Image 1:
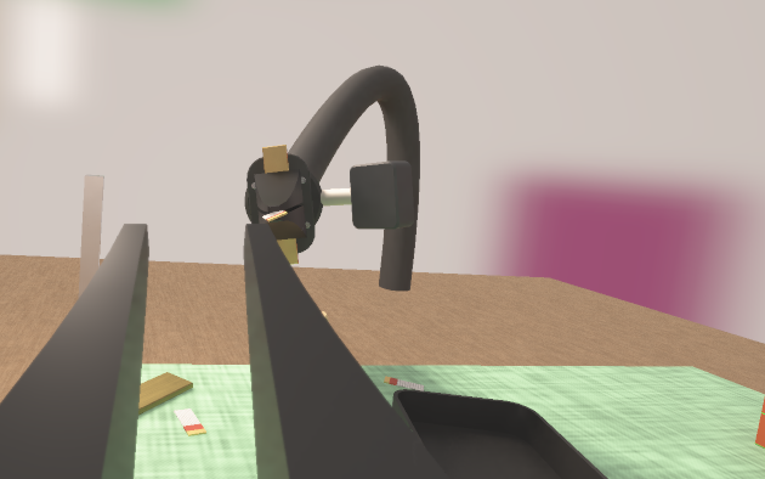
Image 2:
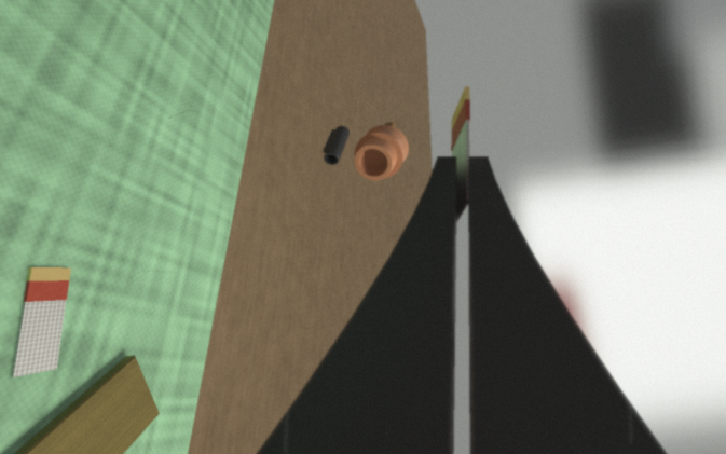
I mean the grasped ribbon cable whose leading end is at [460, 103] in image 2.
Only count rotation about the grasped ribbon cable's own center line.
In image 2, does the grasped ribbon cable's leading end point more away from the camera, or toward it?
away

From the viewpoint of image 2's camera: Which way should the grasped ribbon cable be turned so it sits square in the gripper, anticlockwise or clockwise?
anticlockwise

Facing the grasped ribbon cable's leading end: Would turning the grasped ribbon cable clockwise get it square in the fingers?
yes

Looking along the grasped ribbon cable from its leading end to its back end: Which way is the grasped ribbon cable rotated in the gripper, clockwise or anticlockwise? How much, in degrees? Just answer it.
anticlockwise, 16°
